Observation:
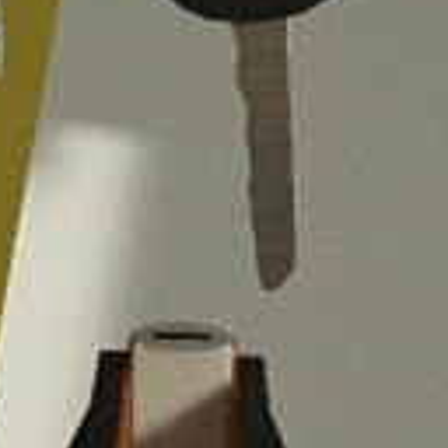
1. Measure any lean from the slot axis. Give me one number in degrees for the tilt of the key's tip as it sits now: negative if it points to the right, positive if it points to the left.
-7°

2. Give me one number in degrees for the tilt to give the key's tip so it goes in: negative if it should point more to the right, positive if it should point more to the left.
+7°

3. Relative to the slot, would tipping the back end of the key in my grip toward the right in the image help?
Yes

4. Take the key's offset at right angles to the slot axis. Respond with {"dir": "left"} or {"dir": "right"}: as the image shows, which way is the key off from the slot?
{"dir": "right"}

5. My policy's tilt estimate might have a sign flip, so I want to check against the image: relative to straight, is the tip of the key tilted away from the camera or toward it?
The tip is tilted away from the camera.

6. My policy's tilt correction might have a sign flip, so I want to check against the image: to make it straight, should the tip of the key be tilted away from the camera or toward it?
The tip should be tilted toward the camera.

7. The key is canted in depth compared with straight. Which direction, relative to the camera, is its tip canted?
Away from the camera
